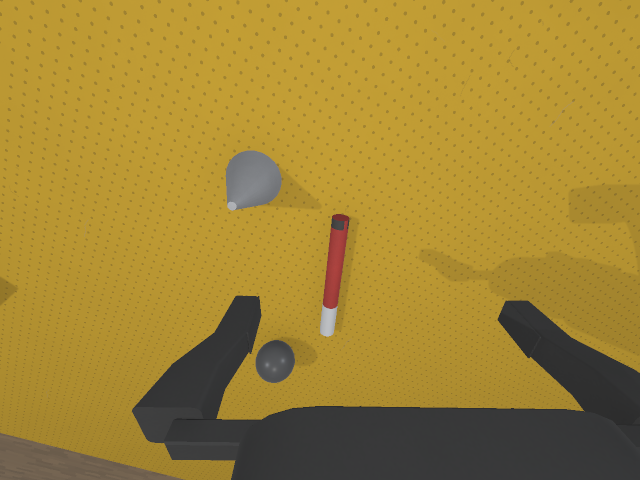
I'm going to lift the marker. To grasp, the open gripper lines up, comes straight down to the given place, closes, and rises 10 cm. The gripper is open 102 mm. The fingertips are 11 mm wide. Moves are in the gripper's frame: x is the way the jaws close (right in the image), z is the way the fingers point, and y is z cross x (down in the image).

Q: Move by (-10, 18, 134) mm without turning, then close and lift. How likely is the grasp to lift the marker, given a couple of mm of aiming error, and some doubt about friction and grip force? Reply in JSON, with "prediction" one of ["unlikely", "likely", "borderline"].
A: {"prediction": "borderline"}

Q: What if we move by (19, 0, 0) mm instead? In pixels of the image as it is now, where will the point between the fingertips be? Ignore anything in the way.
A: (426, 308)

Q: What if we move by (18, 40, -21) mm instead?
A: (422, 414)

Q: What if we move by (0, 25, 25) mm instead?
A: (366, 310)

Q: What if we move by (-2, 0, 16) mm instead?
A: (370, 285)

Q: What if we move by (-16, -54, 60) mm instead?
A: (341, 150)

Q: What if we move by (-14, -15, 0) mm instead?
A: (350, 279)

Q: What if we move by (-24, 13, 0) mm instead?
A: (324, 330)
